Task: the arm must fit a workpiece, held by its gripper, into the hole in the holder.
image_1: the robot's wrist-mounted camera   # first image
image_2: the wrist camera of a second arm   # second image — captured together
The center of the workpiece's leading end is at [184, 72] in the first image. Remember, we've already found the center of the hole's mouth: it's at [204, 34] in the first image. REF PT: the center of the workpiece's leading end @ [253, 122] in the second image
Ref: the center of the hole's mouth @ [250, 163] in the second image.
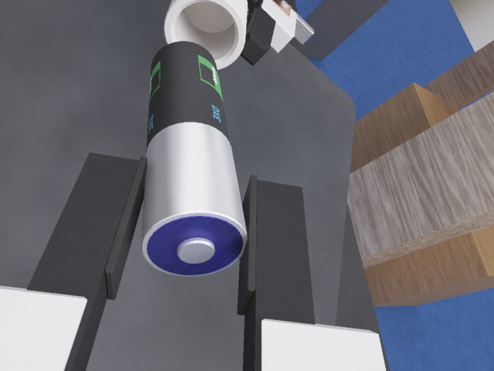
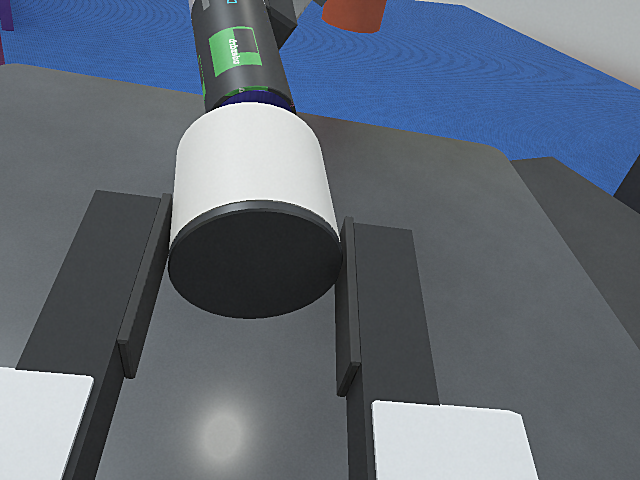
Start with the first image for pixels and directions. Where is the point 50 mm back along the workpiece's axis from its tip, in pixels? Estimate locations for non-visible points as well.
[191, 178]
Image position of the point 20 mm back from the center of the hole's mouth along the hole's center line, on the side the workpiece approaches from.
[198, 63]
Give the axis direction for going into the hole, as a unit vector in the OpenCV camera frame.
[0.03, -0.72, 0.70]
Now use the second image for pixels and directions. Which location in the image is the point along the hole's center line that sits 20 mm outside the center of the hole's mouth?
[246, 106]
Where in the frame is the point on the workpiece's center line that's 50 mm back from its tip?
[226, 1]
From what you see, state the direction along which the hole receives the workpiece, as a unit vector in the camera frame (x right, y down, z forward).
[0.13, 0.74, -0.66]
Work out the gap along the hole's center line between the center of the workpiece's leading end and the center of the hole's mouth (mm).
20.8 mm
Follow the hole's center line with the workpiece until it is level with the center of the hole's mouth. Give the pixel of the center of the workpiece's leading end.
[257, 182]
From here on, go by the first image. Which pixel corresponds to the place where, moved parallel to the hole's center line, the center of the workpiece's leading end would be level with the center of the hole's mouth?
[192, 41]
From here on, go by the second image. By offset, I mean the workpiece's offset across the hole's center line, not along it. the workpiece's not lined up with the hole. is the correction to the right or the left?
to the left
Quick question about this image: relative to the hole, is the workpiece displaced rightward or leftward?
It's displaced rightward.
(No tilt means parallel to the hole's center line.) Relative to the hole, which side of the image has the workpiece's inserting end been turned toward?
Right
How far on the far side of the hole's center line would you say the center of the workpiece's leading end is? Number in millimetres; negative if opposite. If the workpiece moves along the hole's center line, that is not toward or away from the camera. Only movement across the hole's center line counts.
5.2
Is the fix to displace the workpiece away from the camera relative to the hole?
No
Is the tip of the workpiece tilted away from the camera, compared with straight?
Yes
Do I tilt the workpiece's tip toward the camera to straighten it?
Yes.
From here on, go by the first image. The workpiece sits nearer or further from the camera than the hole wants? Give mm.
Further, 3.9 mm.
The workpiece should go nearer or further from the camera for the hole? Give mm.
Nearer, 3.9 mm.
